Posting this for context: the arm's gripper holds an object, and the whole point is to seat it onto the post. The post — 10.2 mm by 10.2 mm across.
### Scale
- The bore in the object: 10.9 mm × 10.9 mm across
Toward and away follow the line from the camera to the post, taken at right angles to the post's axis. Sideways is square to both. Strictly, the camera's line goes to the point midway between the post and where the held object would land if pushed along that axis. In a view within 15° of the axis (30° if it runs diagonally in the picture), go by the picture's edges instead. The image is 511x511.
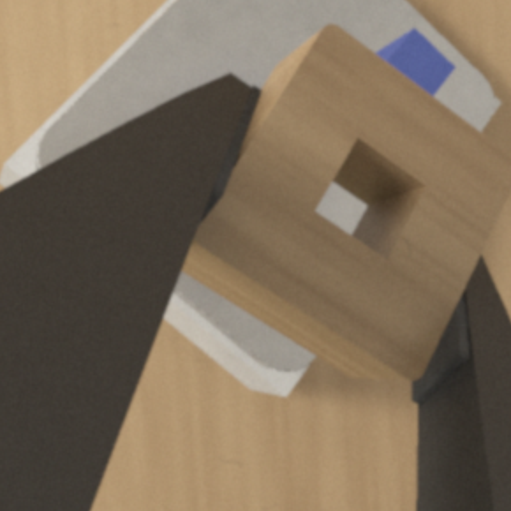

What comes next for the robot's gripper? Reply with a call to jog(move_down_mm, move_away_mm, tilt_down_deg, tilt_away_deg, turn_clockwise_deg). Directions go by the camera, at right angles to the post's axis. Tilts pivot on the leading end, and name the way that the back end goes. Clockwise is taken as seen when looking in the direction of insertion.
jog(-14.7, 35.5, 1, -2, 8)
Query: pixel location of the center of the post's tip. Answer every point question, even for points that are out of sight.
[419, 67]
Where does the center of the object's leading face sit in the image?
[318, 216]
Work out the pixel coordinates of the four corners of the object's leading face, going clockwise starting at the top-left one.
[281, 57], [458, 185], [357, 382], [153, 254]
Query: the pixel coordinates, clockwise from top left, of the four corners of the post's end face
[414, 27], [455, 67], [424, 108], [381, 67]
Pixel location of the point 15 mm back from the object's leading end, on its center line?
[362, 201]
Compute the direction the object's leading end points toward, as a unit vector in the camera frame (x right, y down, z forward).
[-0.45, 0.21, 0.87]
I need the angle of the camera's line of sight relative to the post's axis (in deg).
29°
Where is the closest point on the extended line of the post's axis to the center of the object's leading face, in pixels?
[473, 37]
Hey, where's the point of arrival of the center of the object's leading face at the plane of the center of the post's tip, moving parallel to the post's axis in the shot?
[276, 229]
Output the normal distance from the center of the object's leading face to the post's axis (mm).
38 mm
